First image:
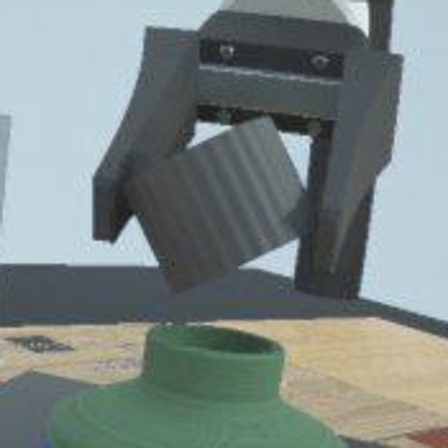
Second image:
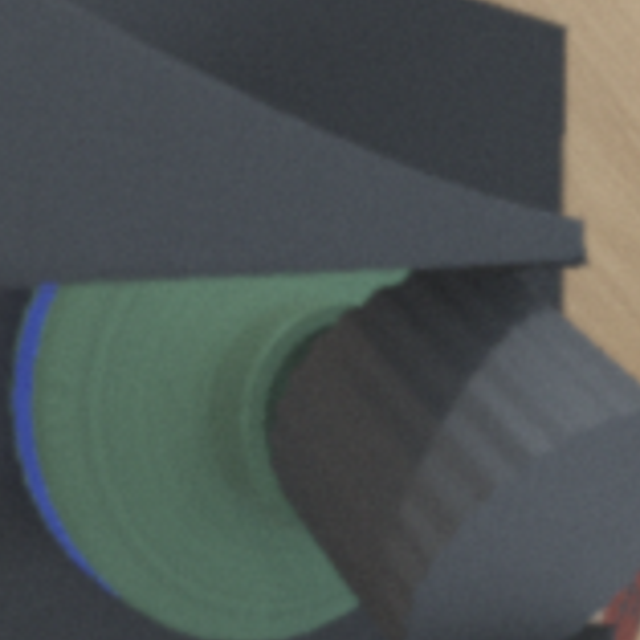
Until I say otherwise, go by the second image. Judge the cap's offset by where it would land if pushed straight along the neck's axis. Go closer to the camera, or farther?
Farther.

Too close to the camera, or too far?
Too close.

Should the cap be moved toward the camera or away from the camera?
away from the camera

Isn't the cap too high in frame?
Yes

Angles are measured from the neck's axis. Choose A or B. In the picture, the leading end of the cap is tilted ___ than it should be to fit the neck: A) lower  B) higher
B

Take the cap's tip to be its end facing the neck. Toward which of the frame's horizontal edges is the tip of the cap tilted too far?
Toward the top edge

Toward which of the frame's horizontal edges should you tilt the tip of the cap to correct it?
Toward the bottom edge
